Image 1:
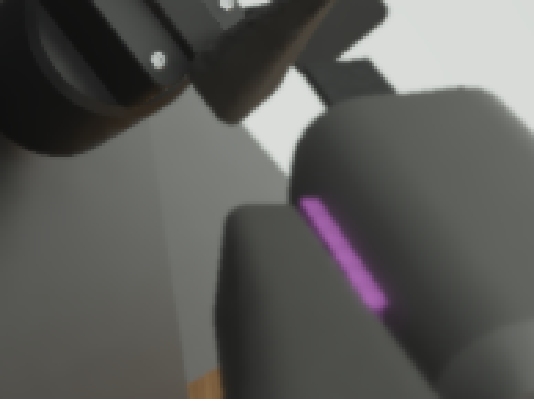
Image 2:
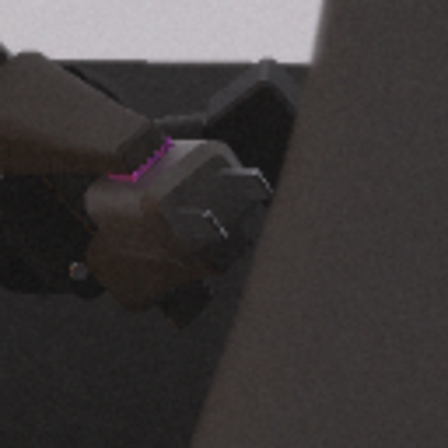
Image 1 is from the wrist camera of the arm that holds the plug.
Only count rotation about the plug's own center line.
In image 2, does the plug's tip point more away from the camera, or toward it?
Toward
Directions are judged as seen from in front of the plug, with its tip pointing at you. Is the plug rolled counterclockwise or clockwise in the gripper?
Clockwise
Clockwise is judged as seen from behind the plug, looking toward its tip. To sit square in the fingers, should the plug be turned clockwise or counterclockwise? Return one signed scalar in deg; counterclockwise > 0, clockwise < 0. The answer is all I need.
-6
